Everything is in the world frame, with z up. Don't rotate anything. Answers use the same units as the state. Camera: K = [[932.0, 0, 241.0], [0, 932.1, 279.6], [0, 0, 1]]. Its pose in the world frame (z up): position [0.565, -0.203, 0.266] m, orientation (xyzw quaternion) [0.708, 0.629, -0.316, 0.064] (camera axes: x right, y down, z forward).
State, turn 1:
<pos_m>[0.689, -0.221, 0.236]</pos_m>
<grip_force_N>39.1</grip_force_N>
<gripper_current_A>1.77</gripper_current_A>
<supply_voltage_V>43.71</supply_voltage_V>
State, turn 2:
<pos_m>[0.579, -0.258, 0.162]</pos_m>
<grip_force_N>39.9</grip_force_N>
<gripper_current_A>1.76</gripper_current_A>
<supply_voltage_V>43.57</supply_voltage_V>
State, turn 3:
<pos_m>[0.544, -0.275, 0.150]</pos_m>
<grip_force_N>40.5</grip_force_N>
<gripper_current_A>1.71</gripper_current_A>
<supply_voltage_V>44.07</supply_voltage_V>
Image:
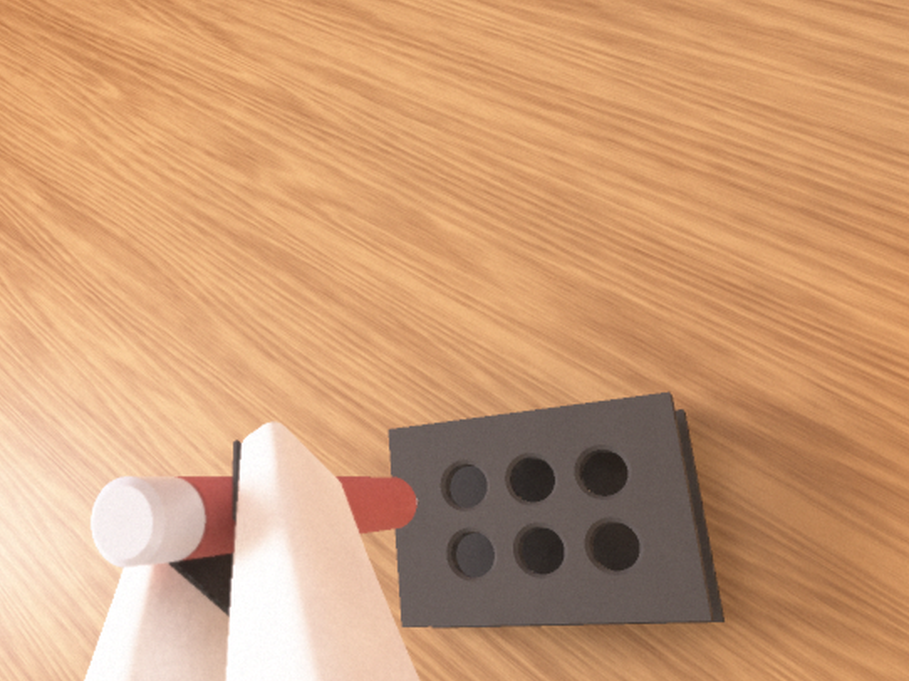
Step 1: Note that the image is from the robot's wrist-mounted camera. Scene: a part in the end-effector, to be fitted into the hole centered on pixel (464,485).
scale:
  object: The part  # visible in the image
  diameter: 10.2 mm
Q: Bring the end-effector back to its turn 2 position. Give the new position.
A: [0.579, -0.258, 0.162]

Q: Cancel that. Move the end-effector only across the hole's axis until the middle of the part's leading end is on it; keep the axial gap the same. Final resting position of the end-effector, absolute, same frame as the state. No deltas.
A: [0.534, -0.280, 0.150]

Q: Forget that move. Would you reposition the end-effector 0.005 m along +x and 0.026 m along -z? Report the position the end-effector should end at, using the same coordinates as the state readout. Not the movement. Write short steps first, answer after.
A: Now at [0.544, -0.275, 0.150]
Move by [0.005, 0.000, -0.026]
x: 0.544 + 0.005 = 0.549
y: -0.275 + 0.000 = -0.275
z: 0.150 - 0.026 = 0.124
Answer: [0.549, -0.275, 0.124]
